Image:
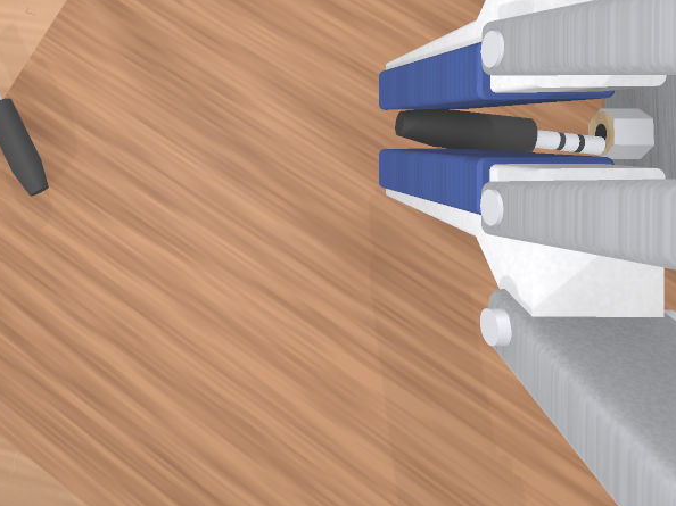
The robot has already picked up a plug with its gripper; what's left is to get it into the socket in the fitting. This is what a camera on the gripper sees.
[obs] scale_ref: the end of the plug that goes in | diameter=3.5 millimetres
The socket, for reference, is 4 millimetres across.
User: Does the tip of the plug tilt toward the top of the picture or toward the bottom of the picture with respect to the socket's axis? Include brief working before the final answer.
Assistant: Tip at (602, 146)
30 mm back along its center line: (442, 128)
If it were straight, that would be at (436, 144)
The difference has a component of 16.5 px toward the top of the picture
At about 4.99 px/mm, that's 16.5 / 4.99 = 3.3 mm
Its rear end leans asin(3.3 / 30) = 6° that way, so its tip points toward the bottom of the picture
Final answer: Down

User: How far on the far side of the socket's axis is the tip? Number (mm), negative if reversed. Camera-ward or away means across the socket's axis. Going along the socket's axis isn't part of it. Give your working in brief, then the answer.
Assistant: Tip at (602, 146), socket at (601, 133)
Gap along the axis ≈ 1.4 mm
Pushed straight in, it lands at (610, 146)
Its miss has a component of 9.4 px to the near side
Scale that way ≈ 2.99 px/mm
Offset = 9.4 / 2.99 = 3.1 mm
Final answer: -3.1

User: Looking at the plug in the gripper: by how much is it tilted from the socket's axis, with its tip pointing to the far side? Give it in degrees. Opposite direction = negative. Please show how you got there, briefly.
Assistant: If it were straight, the plug would be seen about 62° from end-on
It's seen about 58° from end-on
Its rear end leans 62 - 58 = 4° to the near side, so its tip points to the far side
Final answer: 4

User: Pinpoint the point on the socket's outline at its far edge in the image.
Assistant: (595, 133)

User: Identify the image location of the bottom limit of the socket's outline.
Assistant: (600, 143)

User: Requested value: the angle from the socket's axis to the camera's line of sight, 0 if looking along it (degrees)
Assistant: 63

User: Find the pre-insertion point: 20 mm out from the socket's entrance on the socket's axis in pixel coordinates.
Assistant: (491, 133)

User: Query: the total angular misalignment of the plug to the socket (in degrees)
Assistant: 8
